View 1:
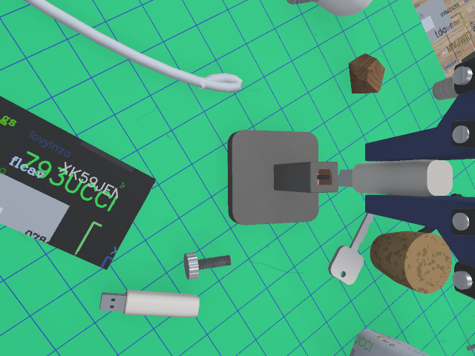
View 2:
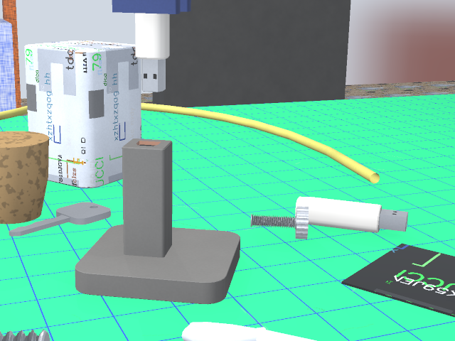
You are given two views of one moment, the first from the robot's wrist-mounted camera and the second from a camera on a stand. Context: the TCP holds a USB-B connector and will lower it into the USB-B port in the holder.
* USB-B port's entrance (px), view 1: (324, 177)
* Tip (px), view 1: (345, 178)
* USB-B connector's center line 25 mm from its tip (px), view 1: (384, 178)
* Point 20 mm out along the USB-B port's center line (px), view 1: (349, 177)
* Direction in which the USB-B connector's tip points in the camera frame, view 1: [-0.33, 0.00, 0.94]
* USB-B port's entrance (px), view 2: (147, 143)
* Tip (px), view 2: (152, 90)
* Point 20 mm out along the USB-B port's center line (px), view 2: (147, 90)
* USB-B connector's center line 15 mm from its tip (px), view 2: (152, 49)
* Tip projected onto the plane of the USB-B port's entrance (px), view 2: (153, 143)
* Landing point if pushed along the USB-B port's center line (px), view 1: (321, 178)

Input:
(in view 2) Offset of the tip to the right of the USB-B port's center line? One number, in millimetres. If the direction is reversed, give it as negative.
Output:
2.0

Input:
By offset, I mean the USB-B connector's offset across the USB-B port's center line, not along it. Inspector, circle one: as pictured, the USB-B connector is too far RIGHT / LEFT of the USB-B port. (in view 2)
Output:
Right

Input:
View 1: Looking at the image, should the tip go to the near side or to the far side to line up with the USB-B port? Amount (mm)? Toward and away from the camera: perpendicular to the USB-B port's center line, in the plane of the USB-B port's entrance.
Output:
1.9 mm to the far side
